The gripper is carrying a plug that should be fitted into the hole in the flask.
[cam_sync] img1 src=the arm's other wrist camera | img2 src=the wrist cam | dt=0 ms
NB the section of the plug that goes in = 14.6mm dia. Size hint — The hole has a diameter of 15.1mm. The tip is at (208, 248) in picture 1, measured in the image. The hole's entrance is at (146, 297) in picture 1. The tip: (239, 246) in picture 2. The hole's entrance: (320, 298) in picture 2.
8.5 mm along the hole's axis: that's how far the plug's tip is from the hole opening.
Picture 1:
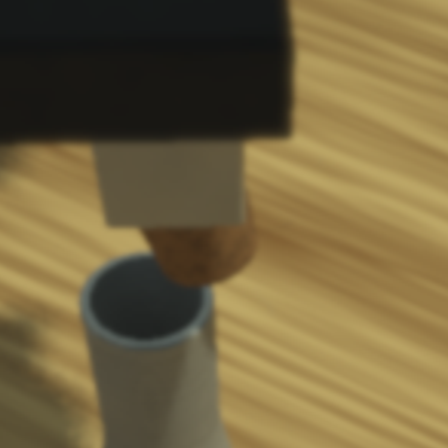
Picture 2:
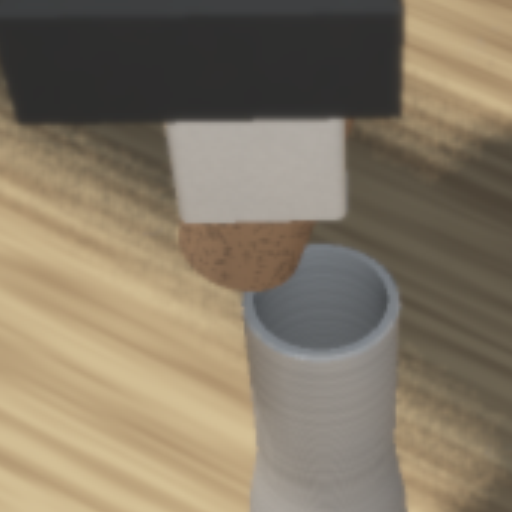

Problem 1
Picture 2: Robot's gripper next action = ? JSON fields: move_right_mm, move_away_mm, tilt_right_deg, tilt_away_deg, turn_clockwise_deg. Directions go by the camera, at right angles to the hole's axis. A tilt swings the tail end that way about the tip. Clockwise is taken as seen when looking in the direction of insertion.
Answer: {"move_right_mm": 8.4, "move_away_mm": -0.2, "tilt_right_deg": -14, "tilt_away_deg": 1, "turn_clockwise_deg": 0}
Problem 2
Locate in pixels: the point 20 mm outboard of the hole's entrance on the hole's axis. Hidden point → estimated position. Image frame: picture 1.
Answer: (132, 180)
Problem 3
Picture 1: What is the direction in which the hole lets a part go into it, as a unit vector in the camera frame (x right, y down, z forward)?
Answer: [-0.05, 0.55, 0.83]
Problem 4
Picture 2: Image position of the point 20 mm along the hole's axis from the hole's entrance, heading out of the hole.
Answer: (315, 159)
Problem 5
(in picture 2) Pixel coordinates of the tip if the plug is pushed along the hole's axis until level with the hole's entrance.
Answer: (245, 301)
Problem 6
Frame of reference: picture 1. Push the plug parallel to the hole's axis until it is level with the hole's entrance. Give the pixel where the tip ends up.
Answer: (211, 295)
